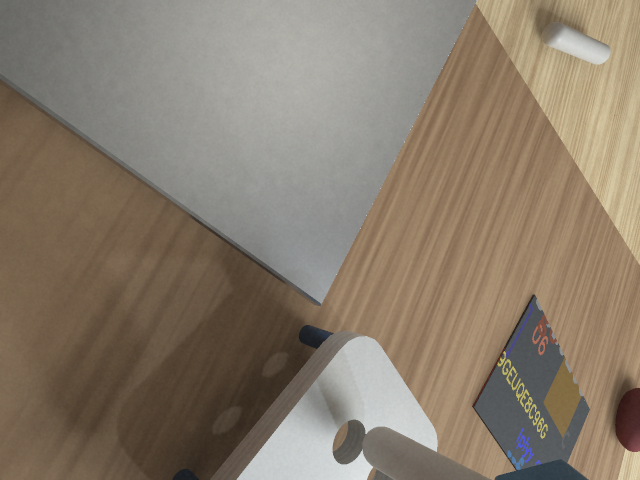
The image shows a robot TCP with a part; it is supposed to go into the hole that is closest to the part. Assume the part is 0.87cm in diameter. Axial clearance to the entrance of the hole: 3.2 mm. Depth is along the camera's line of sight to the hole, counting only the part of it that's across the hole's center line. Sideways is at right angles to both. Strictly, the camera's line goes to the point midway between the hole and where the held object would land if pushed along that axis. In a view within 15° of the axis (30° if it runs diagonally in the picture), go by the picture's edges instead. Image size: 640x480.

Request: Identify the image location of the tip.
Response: (368, 440)
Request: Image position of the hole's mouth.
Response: (349, 442)
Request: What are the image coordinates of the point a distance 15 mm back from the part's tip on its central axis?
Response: (421, 469)
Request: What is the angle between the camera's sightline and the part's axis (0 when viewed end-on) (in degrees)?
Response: 50 degrees
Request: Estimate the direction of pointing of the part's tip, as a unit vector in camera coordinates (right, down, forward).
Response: [-0.62, -0.06, 0.78]
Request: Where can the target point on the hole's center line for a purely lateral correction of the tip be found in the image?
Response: (359, 447)
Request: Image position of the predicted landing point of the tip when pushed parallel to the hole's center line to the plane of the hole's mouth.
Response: (358, 434)
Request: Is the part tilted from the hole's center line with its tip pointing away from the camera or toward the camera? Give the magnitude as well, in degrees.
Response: 0 degrees
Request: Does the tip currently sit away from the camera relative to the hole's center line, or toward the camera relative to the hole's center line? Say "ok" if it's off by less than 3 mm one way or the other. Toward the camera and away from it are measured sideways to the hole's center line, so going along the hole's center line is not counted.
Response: ok
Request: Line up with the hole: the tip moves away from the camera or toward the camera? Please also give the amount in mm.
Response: Toward, 2 mm
